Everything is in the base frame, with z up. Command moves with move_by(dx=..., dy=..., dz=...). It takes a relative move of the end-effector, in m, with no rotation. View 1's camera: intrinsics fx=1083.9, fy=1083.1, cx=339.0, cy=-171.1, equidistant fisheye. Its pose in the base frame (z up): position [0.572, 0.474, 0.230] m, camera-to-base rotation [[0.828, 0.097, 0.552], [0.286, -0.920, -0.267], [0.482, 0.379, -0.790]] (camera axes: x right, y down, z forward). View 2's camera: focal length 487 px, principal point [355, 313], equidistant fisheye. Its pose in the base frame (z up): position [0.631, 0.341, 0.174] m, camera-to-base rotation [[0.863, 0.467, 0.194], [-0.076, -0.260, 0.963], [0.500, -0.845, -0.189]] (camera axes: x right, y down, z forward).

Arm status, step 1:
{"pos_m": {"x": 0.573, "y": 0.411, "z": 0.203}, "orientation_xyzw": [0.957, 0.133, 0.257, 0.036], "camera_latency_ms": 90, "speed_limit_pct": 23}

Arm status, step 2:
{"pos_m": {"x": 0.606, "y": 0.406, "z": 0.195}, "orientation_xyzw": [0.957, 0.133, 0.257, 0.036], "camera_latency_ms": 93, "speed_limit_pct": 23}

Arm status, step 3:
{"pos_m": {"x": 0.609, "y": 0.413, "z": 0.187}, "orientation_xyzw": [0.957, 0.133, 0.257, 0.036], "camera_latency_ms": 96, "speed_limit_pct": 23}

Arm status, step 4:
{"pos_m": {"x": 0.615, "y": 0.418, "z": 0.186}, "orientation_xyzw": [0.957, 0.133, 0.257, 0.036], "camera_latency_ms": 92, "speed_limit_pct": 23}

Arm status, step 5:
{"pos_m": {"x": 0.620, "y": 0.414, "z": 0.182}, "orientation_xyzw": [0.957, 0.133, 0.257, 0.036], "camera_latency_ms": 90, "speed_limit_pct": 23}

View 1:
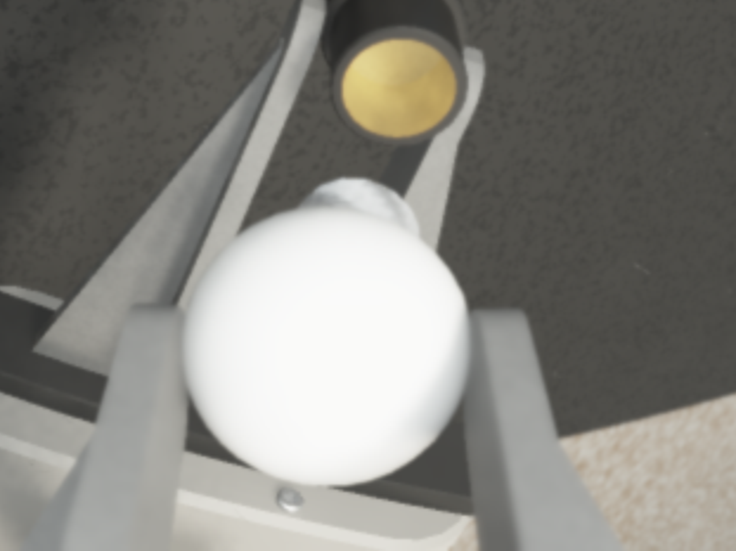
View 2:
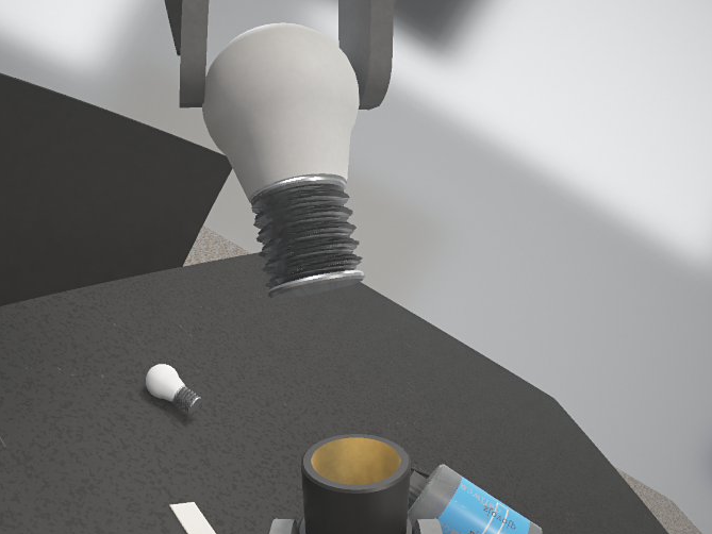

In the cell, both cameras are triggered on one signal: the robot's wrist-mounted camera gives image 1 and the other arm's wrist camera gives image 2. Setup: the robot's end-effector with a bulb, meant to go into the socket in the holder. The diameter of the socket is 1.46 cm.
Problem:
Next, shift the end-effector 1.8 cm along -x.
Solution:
move_by(dx=-0.018, dy=0.000, dz=0.000)
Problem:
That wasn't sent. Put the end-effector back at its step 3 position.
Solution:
move_by(dx=-0.011, dy=-0.001, dz=0.005)
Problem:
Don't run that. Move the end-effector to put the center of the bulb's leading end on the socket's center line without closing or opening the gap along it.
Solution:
move_by(dx=0.005, dy=0.003, dz=0.003)
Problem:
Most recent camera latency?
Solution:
90 ms
